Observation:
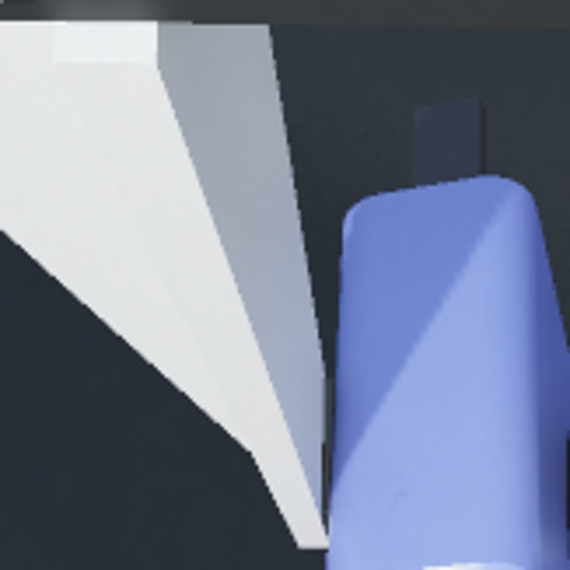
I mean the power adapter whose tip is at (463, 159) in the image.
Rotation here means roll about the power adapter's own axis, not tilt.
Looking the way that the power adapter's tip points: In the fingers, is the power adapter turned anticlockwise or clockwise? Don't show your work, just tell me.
anticlockwise

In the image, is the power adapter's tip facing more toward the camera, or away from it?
away
